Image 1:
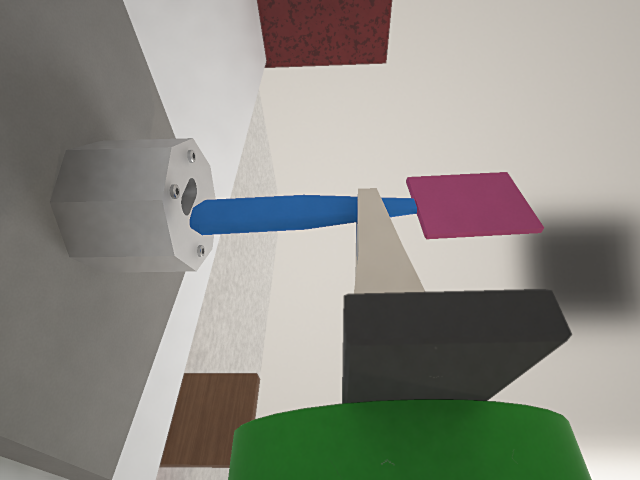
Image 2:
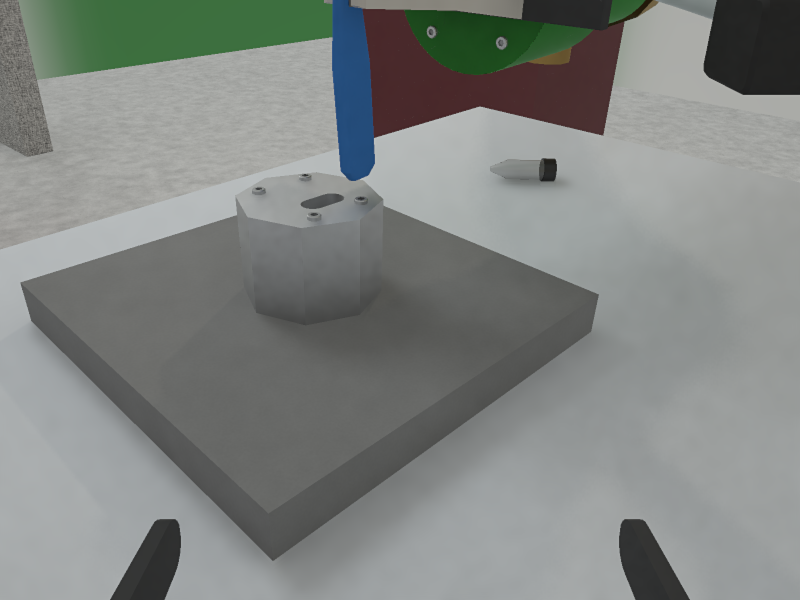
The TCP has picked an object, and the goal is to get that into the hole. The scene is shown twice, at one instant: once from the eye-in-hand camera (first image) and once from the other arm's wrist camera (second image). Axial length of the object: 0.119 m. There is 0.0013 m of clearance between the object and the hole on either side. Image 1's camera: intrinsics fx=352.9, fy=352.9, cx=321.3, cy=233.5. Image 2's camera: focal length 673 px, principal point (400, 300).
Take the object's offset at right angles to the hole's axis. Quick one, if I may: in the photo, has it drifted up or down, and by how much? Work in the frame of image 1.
Down, 7.9 mm

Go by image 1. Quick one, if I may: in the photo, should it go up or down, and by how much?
Up, 7.9 mm

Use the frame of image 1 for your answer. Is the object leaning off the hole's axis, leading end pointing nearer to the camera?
yes

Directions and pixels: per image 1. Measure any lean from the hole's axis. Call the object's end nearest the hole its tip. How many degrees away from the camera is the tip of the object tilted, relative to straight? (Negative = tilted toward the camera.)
-4°

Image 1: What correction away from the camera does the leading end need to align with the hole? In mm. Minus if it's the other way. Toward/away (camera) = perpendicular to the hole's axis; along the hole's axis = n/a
13.2

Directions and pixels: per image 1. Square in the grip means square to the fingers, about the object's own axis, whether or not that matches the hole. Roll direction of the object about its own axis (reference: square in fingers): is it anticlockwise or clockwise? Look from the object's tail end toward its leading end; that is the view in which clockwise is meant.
clockwise

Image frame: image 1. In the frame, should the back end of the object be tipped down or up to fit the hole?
down
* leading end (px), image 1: (192, 217)
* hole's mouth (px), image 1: (189, 196)
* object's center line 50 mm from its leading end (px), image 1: (333, 210)
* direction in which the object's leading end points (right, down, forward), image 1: [-1.00, 0.05, -0.02]
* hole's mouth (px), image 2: (322, 201)
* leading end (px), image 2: (358, 176)
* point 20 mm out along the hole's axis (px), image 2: (321, 146)
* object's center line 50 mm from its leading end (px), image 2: (349, 33)
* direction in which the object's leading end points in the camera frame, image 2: [0.03, 0.84, 0.54]
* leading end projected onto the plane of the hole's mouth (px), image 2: (358, 192)
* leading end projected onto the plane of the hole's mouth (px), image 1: (175, 218)
